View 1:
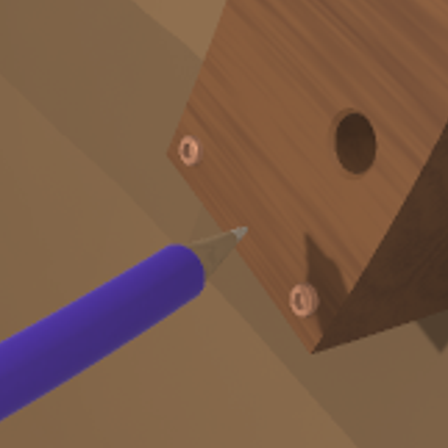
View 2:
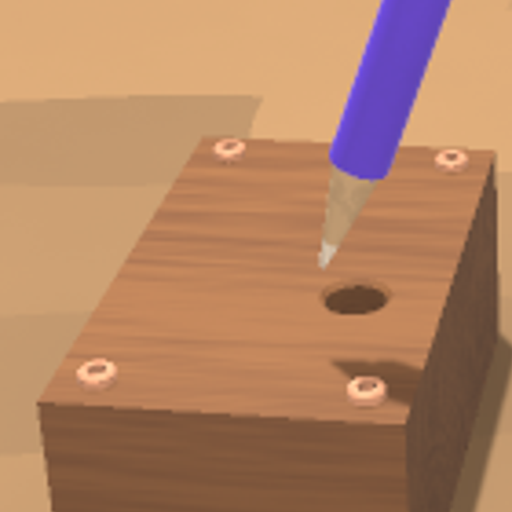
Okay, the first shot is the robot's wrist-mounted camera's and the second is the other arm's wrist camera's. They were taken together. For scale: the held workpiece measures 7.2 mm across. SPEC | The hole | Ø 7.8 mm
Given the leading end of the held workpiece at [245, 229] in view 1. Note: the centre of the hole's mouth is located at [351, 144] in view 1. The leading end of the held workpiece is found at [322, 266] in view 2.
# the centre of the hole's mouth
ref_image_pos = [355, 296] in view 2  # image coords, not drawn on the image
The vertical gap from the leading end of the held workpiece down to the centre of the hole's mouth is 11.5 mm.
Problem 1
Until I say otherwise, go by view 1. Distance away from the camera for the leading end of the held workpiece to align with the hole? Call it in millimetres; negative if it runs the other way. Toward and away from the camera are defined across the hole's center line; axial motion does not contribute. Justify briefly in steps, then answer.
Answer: View 1: leading end at [245, 229], hole at [351, 144]
View 2: leading end at [322, 266], hole at [355, 296]
Let g be the gap along the axis, d the offset away from view 1's camera, and s the offset downward in view 1
s ≈ 8.1 mm
In view 1 it looks 15.1 mm out along the axis: 0.71 g + 0.71 d - 0.03 s = 15.1
In view 2 it looks 3.8 mm out along the axis: 0.87 g - 0.28 d - 0.41 s = 3.8
Solving: g = 11.5 mm, d = 10.2 mm
Answer: -10.2
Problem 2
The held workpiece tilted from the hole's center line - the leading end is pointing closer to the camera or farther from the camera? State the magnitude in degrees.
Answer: farther, 15 degrees
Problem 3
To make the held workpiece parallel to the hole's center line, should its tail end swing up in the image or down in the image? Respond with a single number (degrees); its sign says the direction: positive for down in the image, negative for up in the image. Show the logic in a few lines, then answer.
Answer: Leading end at [245, 229]
30 mm back along its center line: [99, 323]
If it were straight, that would be at [46, 264]
The difference has a component of 62.3 px down in the image
At about 8.68 px/mm, that's 62.3 / 8.68 = 7.2 mm
Its tail end leans asin(7.2 / 30) = 14° that way, so its leading end points up in the image
Answer: -14
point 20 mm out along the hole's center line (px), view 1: [235, 164]
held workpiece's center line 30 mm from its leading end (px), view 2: [399, 48]
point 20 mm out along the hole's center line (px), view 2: [347, 154]
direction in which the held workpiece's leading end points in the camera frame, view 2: [-0.33, 0.84, 0.43]
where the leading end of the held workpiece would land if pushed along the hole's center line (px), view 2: [327, 349]
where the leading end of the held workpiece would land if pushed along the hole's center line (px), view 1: [309, 215]
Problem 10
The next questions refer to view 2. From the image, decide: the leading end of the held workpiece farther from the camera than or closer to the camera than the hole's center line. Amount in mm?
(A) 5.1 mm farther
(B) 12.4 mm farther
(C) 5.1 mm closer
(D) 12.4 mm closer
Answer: D
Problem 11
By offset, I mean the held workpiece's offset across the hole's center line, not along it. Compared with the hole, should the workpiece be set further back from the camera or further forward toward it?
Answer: Further back
